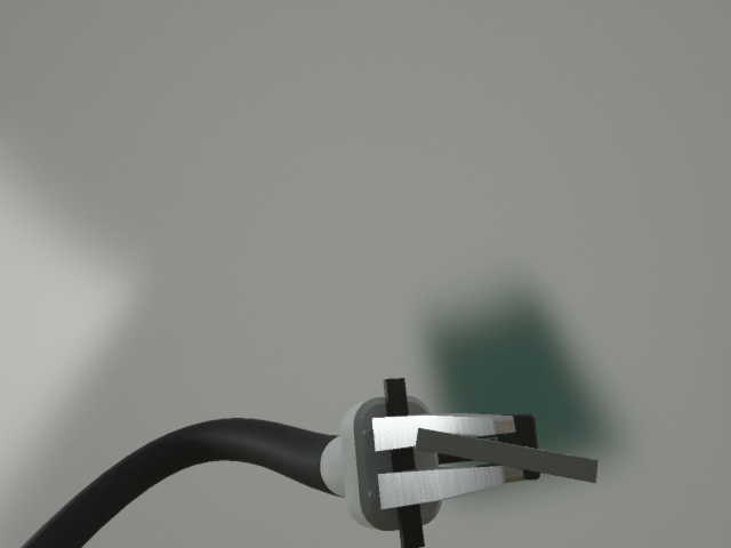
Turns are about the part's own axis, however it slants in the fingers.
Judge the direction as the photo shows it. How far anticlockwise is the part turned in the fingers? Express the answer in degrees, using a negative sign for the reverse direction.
-16

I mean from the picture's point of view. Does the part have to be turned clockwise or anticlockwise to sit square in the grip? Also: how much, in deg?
anticlockwise, 16°
